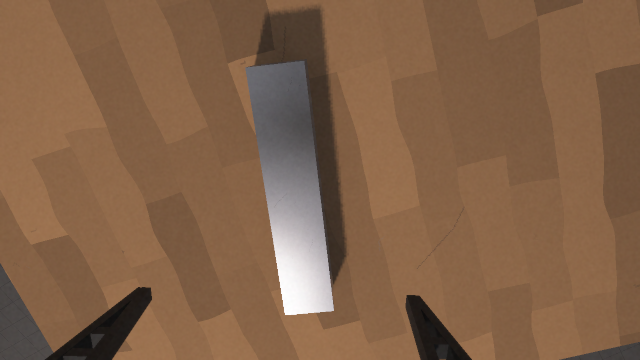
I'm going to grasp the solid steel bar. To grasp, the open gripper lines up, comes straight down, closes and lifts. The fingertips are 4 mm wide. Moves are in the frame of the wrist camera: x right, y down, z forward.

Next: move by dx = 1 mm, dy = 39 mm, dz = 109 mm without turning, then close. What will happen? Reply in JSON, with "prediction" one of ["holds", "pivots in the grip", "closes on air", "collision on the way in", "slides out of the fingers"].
{"prediction": "closes on air"}

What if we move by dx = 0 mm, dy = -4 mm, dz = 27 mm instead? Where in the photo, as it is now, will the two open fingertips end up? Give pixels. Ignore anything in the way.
(181, 260) and (390, 266)

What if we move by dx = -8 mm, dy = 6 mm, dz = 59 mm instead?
(189, 270) and (360, 275)
